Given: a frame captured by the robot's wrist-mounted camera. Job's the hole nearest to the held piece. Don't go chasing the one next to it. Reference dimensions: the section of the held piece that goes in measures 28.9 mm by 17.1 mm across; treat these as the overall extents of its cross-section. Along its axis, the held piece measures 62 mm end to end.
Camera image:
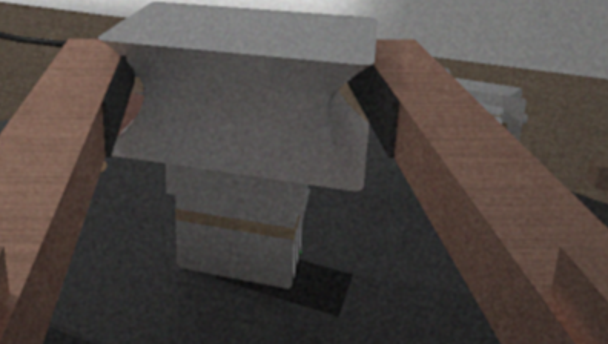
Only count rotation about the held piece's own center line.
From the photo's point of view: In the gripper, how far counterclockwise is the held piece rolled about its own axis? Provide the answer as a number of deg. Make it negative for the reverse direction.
-16
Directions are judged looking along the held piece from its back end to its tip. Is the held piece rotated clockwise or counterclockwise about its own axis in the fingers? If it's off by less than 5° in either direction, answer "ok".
clockwise
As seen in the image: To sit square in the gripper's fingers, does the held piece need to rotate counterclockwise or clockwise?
counterclockwise
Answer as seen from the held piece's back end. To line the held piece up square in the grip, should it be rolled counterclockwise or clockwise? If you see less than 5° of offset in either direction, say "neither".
counterclockwise
